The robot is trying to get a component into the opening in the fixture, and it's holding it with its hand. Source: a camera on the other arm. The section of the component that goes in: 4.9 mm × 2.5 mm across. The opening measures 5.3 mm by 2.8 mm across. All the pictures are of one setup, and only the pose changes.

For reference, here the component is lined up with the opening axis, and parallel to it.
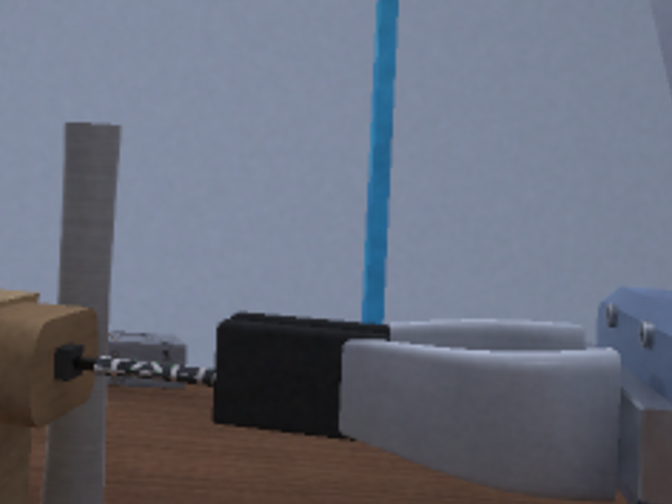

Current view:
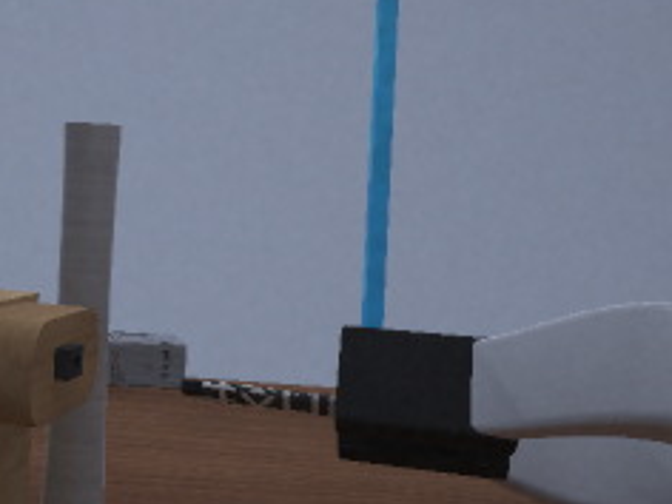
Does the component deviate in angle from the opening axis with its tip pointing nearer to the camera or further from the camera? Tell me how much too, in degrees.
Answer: 0°
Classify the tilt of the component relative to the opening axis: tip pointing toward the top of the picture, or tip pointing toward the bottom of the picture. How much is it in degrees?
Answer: up, 1°

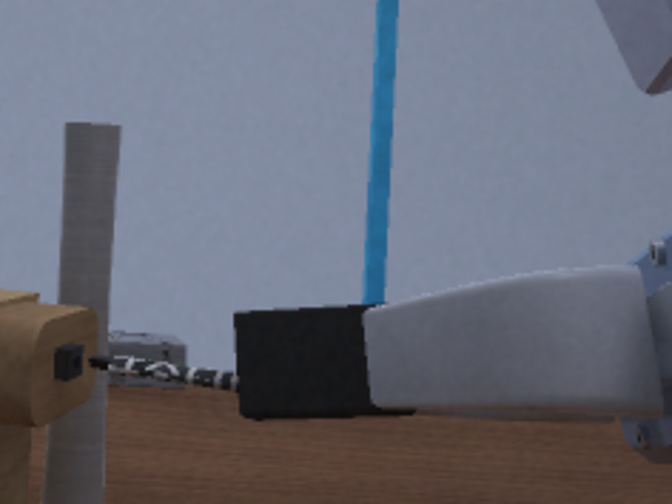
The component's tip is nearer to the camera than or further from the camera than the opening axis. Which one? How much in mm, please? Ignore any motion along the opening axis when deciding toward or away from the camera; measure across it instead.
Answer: nearer, 5.3 mm
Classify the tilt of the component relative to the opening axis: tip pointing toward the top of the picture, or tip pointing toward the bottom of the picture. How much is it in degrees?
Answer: up, 2°

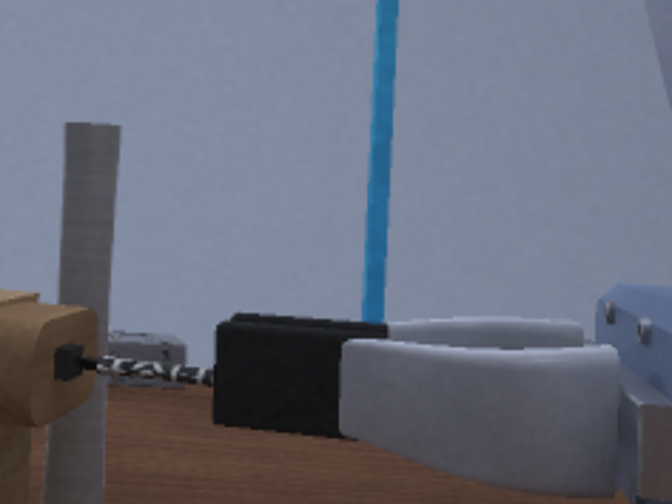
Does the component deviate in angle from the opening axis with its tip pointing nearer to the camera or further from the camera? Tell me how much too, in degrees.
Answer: further, 3°
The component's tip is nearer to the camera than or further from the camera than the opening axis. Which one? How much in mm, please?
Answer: further, 3.1 mm
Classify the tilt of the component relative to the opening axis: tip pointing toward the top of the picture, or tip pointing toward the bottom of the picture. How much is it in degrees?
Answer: 0°

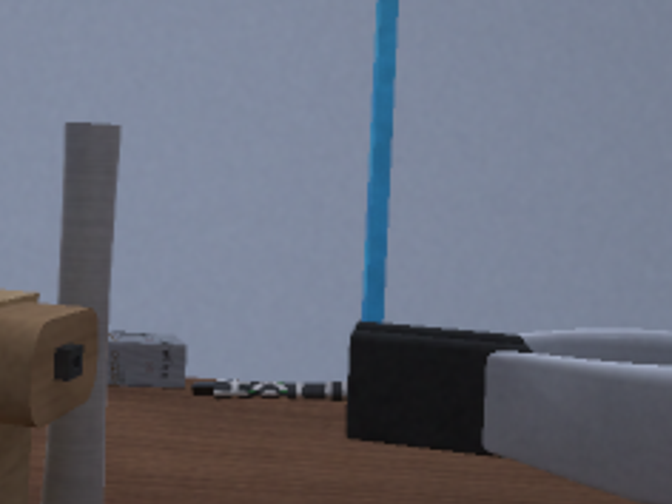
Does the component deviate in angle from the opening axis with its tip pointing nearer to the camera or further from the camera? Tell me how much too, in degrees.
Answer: nearer, 1°
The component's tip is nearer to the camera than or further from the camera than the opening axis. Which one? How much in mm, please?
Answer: nearer, 0.7 mm
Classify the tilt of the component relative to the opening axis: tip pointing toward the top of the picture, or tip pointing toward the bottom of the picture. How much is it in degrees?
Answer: down, 5°
